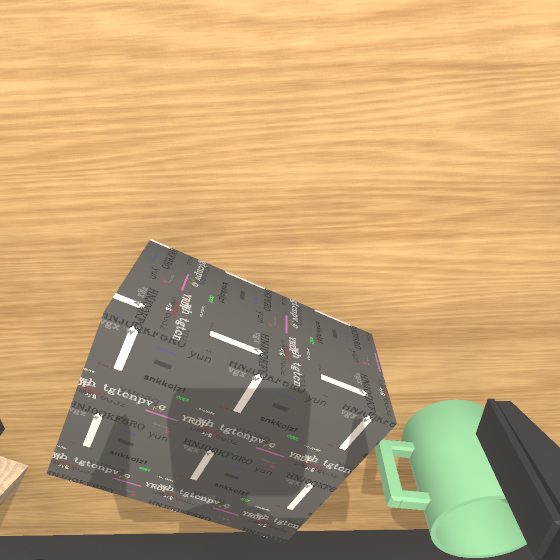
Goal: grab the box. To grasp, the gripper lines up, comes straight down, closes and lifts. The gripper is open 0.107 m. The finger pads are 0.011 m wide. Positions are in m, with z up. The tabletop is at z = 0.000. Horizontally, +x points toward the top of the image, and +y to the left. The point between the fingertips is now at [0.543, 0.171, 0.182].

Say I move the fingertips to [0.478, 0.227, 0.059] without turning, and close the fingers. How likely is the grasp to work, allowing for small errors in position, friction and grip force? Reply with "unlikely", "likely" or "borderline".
unlikely

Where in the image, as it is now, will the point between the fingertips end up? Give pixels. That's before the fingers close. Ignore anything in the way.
[163, 321]

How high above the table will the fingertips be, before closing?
0.059 m

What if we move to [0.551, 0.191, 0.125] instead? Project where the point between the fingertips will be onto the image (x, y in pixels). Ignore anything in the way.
[191, 262]

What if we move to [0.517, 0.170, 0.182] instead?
[246, 485]
